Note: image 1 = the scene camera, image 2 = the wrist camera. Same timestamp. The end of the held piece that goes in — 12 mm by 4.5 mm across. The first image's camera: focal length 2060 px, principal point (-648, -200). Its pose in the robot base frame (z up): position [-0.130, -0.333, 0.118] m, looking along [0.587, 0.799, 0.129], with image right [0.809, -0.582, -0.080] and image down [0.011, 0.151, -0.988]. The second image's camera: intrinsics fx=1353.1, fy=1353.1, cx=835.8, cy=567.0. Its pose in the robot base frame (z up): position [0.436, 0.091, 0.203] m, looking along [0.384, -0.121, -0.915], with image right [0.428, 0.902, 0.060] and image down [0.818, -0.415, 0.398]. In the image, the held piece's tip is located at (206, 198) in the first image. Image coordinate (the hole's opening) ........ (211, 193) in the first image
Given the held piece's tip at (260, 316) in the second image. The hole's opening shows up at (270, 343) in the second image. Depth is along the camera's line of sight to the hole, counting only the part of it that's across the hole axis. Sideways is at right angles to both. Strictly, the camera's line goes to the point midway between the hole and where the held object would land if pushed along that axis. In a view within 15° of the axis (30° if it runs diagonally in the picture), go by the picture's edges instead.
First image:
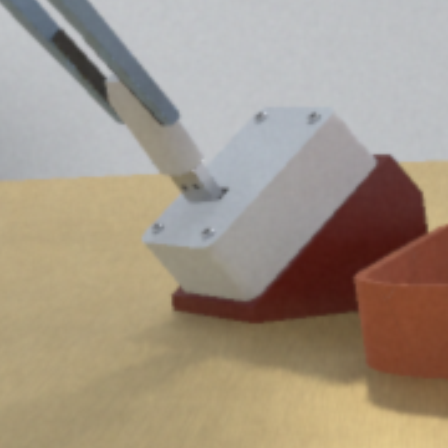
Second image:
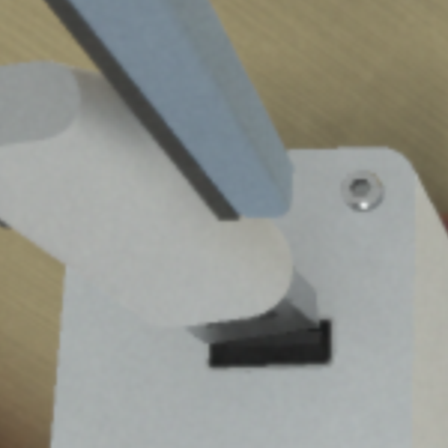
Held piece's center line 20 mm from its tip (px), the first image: (167, 144)
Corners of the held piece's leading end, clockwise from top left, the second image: (199, 304), (315, 287), (320, 328), (204, 345)
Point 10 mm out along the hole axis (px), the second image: (232, 303)
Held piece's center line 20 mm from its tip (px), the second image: (173, 241)
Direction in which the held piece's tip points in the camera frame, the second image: [-0.03, 0.15, 0.99]
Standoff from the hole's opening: 1 mm
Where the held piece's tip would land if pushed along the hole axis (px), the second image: (262, 319)
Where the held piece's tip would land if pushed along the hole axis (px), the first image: (207, 199)

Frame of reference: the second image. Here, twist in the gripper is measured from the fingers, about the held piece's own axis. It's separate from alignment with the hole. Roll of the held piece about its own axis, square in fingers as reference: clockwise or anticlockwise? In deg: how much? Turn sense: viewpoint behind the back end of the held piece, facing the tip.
6° anticlockwise

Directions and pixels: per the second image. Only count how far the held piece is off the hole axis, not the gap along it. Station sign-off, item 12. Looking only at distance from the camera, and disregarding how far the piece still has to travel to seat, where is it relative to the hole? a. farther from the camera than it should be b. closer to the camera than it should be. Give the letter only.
a

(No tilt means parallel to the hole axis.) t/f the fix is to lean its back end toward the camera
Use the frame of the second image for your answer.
false

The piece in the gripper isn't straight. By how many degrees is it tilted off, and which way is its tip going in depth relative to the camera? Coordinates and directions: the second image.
3°, tip away from the camera

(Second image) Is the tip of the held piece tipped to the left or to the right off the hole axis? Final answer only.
Right

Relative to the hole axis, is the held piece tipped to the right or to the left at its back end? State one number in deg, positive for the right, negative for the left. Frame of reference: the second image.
-3

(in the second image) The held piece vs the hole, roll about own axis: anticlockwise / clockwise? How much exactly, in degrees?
6° anticlockwise
